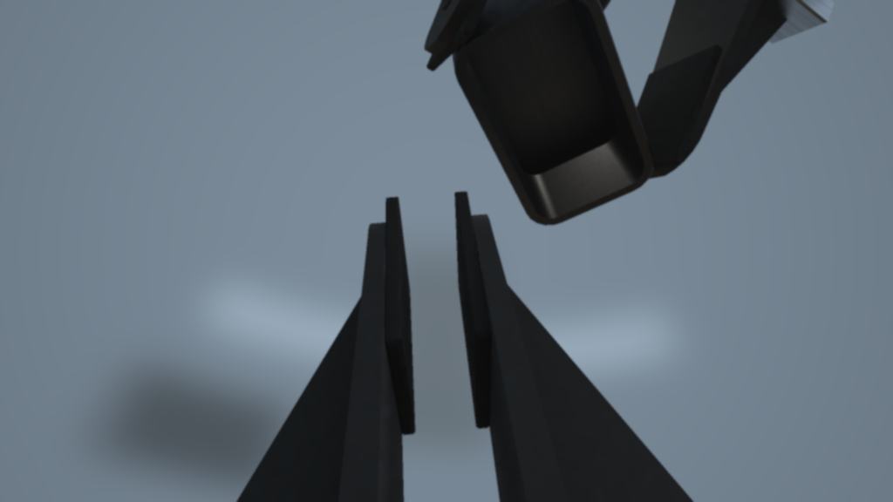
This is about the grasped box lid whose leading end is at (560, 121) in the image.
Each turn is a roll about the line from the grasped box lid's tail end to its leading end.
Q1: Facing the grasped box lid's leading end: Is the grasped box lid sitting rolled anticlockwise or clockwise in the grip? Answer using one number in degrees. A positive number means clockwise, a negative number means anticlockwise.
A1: 32
